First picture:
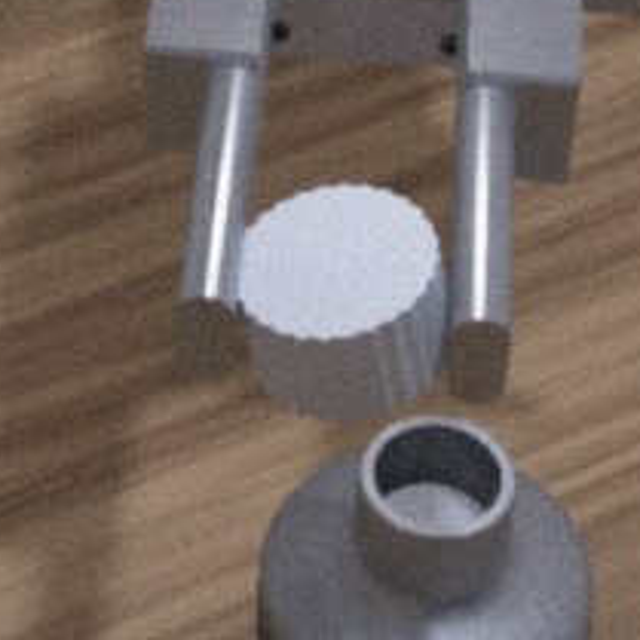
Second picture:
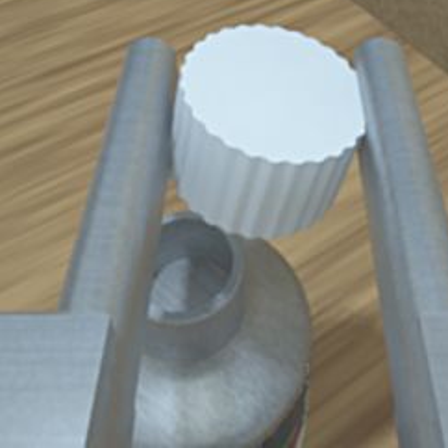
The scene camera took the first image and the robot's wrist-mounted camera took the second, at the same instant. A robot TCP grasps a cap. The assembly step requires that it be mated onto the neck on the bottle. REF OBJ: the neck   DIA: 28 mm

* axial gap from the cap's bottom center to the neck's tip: 0.0337 m
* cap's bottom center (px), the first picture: (353, 343)

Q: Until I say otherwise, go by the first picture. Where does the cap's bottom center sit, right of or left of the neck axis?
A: left

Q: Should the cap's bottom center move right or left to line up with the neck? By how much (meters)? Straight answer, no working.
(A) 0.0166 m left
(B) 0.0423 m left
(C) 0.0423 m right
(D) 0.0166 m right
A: D
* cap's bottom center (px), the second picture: (254, 161)
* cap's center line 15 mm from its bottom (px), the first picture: (339, 282)
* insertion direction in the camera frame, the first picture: [-0.02, 0.77, 0.64]
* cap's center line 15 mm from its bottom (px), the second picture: (270, 107)
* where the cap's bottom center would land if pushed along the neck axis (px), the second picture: (255, 258)
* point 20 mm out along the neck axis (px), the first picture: (445, 400)
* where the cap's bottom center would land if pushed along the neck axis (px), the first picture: (343, 470)
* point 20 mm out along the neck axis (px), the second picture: (175, 207)
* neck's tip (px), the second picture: (182, 262)
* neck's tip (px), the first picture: (437, 475)

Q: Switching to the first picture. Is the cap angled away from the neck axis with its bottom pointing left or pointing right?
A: right

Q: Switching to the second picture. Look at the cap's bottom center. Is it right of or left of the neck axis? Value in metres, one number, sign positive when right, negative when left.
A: 0.0166

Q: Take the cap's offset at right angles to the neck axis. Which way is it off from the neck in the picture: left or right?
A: Right
